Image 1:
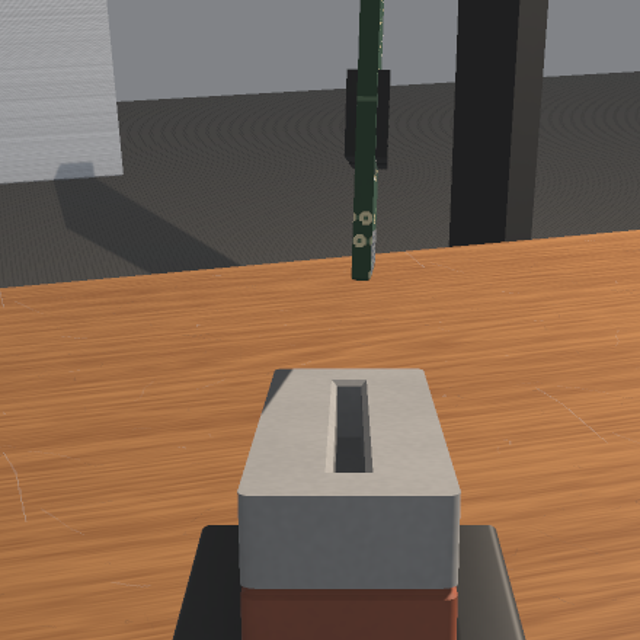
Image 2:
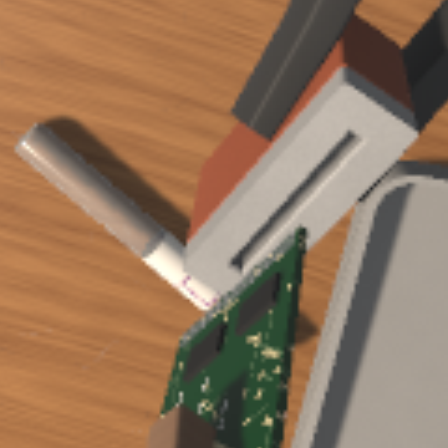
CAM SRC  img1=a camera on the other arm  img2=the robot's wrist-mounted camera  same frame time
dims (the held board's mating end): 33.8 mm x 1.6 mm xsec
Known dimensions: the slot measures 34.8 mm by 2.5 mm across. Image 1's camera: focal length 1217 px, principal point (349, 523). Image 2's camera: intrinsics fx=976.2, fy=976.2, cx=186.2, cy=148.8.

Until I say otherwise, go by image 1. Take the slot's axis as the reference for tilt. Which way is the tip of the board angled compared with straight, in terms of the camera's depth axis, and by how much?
Toward the camera, 4°

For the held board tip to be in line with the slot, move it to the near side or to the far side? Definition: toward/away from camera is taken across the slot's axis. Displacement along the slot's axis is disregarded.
Near side

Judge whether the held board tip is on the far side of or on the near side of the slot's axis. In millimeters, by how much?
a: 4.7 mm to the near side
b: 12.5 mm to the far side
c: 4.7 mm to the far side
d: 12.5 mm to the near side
b

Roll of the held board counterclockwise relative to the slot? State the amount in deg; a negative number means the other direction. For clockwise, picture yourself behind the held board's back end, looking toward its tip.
-2

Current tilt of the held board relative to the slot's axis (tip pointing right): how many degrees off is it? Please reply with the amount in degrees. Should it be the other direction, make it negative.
-2

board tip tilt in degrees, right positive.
-2
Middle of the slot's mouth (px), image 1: (349, 418)
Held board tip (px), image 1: (364, 272)
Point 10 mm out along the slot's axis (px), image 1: (349, 306)
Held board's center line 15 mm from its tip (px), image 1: (370, 108)
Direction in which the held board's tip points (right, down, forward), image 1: [-0.03, 0.97, 0.24]
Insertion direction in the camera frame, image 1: [0.00, 0.95, 0.31]
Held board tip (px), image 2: (241, 285)
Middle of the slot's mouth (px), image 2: (293, 205)
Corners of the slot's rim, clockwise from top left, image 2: (351, 132), (362, 140), (241, 271), (230, 264)
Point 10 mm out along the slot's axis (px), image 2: (292, 237)
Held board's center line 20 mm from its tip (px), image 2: (224, 368)
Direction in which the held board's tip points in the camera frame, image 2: [0.17, -0.52, 0.84]
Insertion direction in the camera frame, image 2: [0.11, -0.49, 0.87]
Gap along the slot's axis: 11.5 mm
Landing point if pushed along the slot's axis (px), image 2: (245, 246)
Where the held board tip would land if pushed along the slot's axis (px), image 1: (364, 390)

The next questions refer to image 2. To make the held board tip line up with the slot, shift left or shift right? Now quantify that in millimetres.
8.1 mm right

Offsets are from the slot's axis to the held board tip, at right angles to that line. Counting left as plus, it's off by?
8.1 mm
